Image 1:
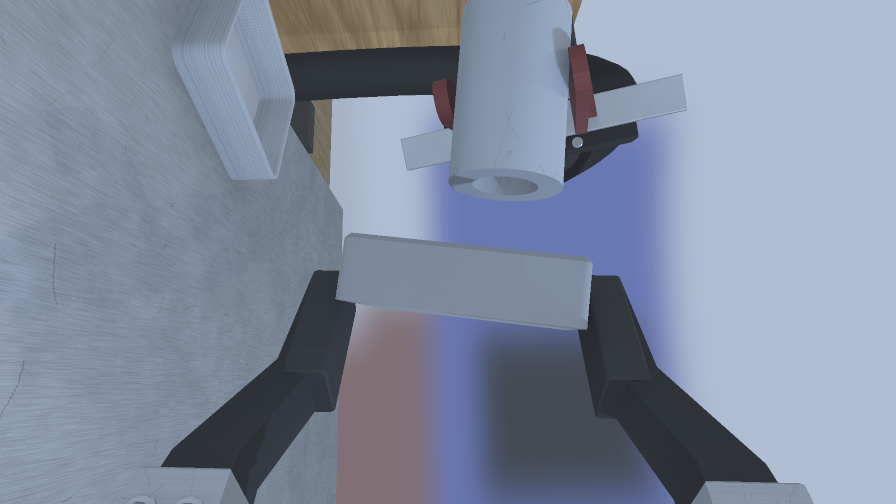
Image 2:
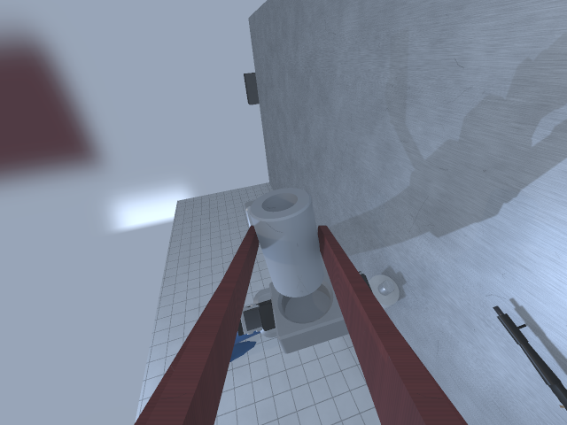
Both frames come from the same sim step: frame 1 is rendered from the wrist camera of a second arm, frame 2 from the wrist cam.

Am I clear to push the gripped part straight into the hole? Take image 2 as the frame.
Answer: No. Swing the gripped part's back end 2 degrees left, pivoting on its tip. Then push it straight in.
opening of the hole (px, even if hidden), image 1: x=496, y=260
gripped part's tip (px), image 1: x=505, y=186
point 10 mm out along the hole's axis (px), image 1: x=500, y=223
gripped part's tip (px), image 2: x=298, y=275
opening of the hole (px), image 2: x=304, y=297
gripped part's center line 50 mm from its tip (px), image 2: x=280, y=204
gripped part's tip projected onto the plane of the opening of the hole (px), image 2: x=304, y=298
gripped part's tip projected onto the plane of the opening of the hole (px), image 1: x=497, y=260
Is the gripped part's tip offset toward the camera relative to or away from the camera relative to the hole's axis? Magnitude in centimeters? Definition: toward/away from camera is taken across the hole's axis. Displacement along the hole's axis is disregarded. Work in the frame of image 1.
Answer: away, 0.04 cm
